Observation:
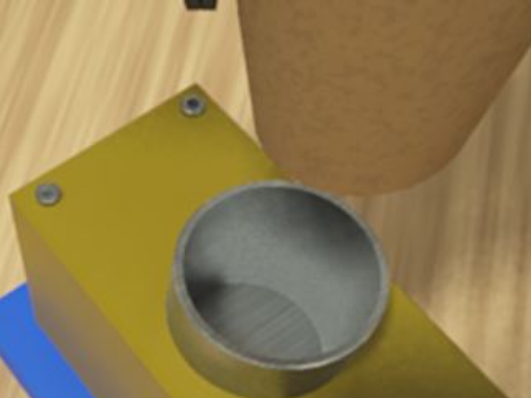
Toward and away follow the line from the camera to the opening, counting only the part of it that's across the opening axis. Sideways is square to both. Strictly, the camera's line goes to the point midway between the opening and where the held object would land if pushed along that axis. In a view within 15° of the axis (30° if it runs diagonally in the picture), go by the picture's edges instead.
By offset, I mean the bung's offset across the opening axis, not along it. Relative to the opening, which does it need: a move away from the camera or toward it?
toward

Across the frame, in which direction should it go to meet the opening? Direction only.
left

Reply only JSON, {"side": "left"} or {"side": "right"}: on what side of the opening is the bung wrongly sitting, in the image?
{"side": "right"}

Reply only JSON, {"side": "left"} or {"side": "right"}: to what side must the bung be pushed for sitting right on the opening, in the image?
{"side": "left"}

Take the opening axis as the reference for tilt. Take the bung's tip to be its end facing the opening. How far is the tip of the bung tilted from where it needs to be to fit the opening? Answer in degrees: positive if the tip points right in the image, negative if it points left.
+9°

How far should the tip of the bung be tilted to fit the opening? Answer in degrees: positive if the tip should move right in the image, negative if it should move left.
-9°
